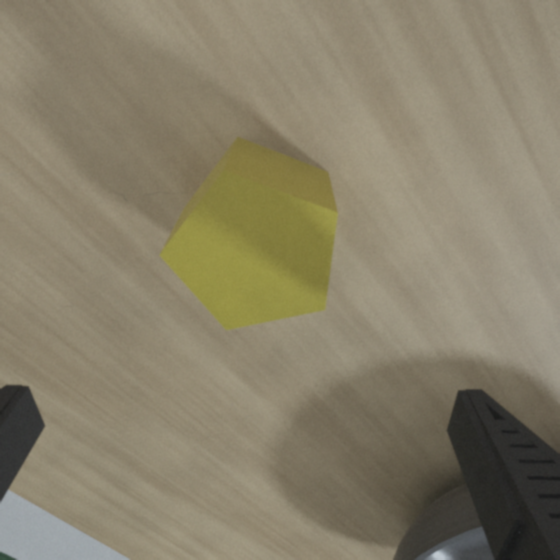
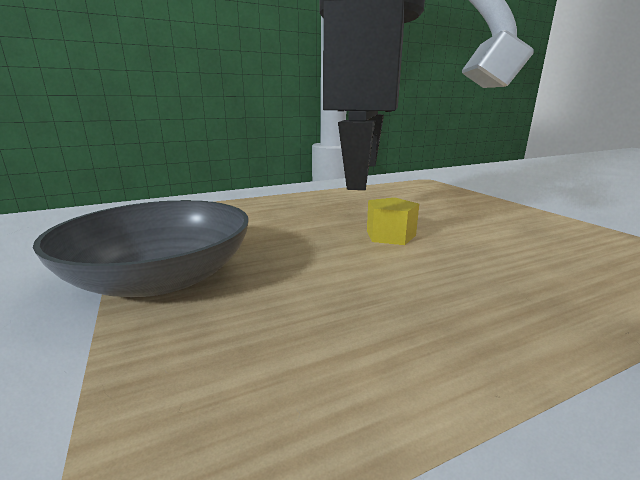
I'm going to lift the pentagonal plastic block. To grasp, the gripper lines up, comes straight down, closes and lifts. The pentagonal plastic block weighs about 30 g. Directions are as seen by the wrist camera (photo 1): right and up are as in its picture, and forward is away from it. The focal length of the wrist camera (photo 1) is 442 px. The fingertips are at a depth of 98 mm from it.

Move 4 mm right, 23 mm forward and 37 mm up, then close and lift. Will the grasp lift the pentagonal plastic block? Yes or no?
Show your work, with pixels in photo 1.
Open fingertips: [98, 247] and [432, 248]
Their height above the table: 11 mm
Way in: clear.
The fingers overlap it by 18 mm from their tips.
Width at the pads: 38 mm
Once gripped, the pads press on it about 20° from head-on.
Weight: about 30 g
Center of mass: [258, 234], 6 mm horizontally from the middle of where it's gripped
The pads can hold that.
Answer: Yes
